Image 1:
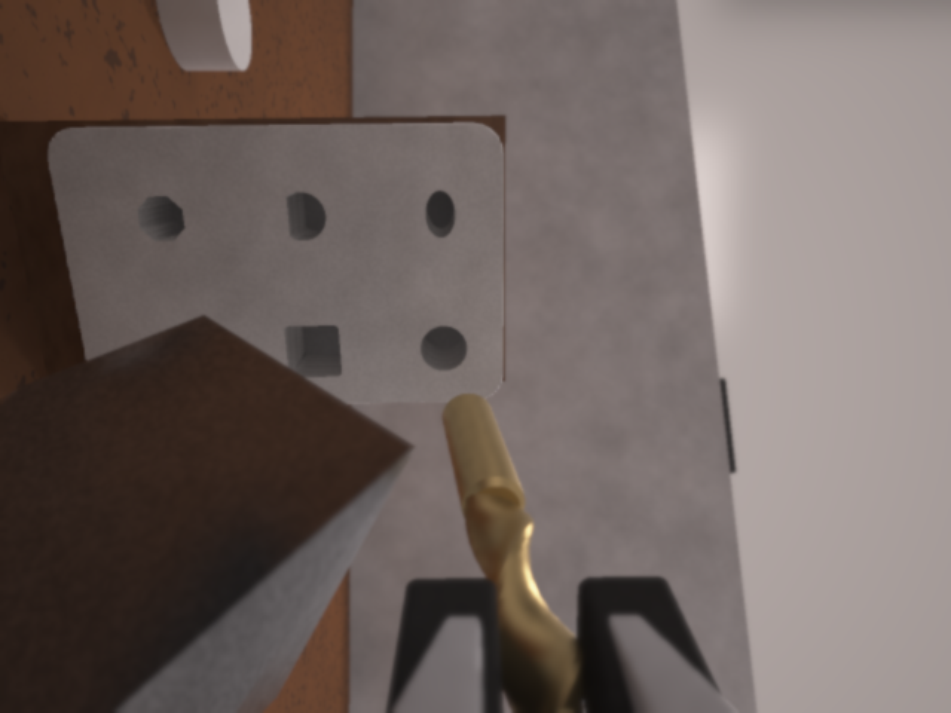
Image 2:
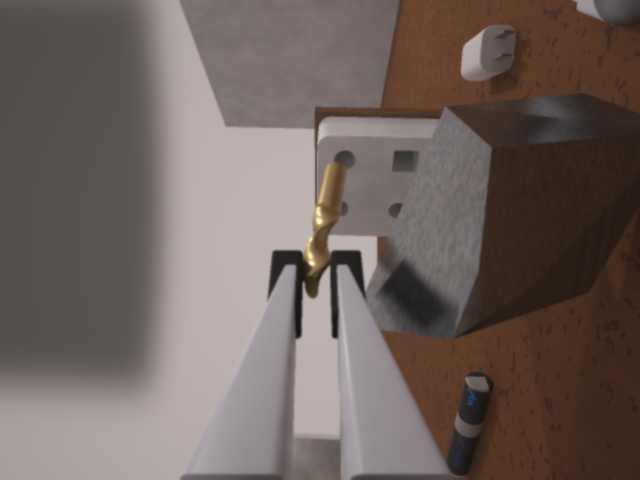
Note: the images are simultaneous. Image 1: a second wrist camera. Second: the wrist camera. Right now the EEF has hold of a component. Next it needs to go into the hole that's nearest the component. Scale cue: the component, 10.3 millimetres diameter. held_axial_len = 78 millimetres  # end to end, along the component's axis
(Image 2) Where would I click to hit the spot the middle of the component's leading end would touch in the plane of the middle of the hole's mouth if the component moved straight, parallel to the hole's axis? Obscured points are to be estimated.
(336, 146)
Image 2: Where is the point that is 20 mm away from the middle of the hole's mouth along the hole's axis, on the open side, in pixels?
(344, 182)
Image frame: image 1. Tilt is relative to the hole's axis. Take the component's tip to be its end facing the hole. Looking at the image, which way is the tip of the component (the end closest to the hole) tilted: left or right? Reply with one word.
left
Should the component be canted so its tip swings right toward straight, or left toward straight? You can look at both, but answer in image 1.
Right
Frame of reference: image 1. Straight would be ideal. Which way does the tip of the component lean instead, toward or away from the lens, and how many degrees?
Toward the lens, 4°
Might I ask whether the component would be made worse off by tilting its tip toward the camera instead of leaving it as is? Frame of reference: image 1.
Yes
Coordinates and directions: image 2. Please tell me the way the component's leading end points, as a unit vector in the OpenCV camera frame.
[0.13, -0.60, 0.78]
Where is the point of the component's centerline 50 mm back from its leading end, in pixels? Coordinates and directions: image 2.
(322, 236)
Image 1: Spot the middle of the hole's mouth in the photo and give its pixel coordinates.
(443, 348)
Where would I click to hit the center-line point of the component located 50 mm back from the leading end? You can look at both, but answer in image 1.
(512, 568)
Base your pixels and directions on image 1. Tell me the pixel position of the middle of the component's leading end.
(466, 414)
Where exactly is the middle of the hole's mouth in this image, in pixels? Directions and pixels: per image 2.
(344, 160)
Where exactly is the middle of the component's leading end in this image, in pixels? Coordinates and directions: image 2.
(336, 171)
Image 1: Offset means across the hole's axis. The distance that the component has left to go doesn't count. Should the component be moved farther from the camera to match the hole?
No
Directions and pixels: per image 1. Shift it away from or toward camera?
Toward
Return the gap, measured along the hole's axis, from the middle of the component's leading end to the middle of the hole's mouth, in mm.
22.8 mm
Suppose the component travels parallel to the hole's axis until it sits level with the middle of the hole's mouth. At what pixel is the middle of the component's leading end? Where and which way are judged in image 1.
(463, 378)
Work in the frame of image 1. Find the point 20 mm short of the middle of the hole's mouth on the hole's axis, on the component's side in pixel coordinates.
(444, 375)
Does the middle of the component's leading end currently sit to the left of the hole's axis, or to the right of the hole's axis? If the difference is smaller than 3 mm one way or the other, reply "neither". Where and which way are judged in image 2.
Left
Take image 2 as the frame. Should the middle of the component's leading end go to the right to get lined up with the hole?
Yes
